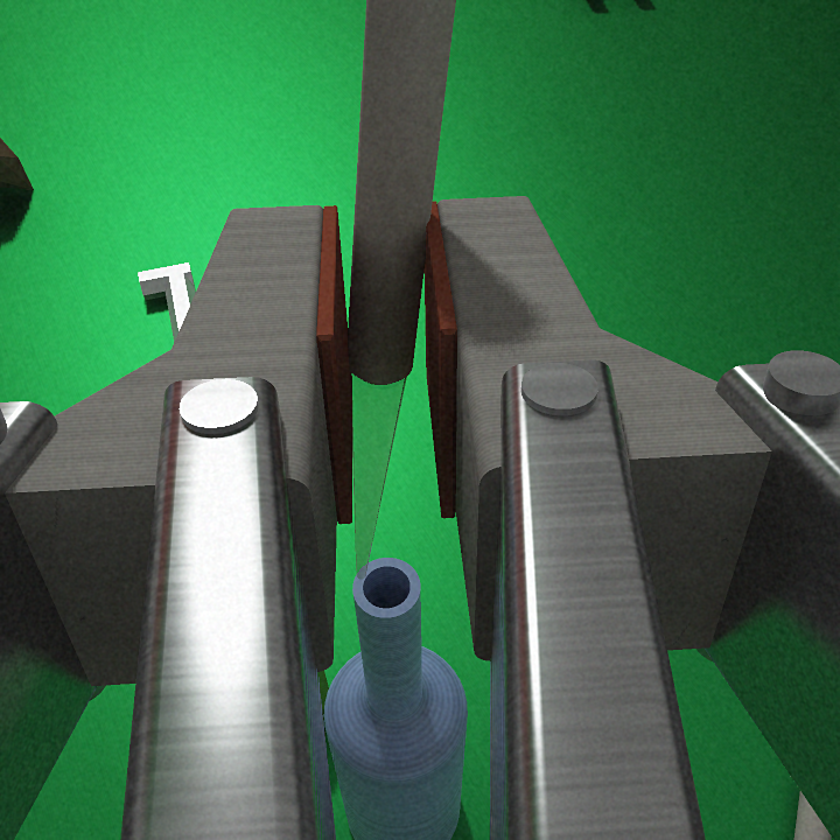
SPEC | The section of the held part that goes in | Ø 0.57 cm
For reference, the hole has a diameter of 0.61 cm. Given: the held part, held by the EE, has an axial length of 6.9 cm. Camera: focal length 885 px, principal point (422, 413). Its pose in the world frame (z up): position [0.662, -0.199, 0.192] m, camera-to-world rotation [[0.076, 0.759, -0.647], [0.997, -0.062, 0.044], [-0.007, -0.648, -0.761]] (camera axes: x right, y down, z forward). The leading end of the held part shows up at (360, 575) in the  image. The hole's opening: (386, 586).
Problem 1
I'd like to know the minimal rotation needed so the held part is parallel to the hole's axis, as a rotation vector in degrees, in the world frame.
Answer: [7, 9, 0]
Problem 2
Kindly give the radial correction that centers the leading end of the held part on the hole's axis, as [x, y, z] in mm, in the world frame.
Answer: [-1.9, 3.0, 0.0]
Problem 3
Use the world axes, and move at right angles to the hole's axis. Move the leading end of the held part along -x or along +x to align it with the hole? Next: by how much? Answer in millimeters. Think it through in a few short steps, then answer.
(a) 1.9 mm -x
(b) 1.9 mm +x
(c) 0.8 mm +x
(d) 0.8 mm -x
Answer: Move right ≈ 3.1 mm, along [-0.04, 1.00, 0.00]
Move farther from the camera ≈ 1.8 mm, along [-1.00, -0.04, 0.00]
x: 3.1 × -0.04 + 1.8 × -1.0 = -1.9 mm
Answer: a
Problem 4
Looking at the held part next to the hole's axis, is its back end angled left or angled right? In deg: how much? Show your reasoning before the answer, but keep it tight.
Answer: Tip at (360, 575)
50 mm back along its center line: (393, 201)
If it were straight, that would be at (323, 253)
The difference has a component of 76.5 px right
At about 12.16 px/mm, that's 76.5 / 12.16 = 6.3 mm
Its back end leans asin(6.3 / 50) = 7° that way, so its tip points left
Answer: 7° right
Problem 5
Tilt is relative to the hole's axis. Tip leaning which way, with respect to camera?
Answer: Toward the camera.
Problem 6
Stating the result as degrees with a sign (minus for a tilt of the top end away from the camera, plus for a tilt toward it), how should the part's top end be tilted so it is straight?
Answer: +8°
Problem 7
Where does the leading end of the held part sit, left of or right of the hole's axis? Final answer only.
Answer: left
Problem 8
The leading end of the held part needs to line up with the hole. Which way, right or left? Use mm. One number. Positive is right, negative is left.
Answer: 3.1
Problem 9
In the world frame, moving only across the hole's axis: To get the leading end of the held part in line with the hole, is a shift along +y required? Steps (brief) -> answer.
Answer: Move right ≈ 3.1 mm, along [-0.04, 1.00, 0.00]
Move farther from the camera ≈ 1.8 mm, along [-1.00, -0.04, 0.00]
y: 3.1 × 1.0 + 1.8 × -0.04 = 3.0 mm
Answer: yes
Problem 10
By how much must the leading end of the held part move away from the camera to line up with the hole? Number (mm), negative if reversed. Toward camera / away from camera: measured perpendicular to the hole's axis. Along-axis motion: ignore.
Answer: 1.8
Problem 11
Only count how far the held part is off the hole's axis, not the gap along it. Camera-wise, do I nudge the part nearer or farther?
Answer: farther
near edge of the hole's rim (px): (388, 608)
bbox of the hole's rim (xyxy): [363, 566, 410, 608]
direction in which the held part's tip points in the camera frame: [-0.10, 0.76, 0.64]
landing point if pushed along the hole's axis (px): (364, 602)
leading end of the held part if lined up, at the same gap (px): (384, 560)
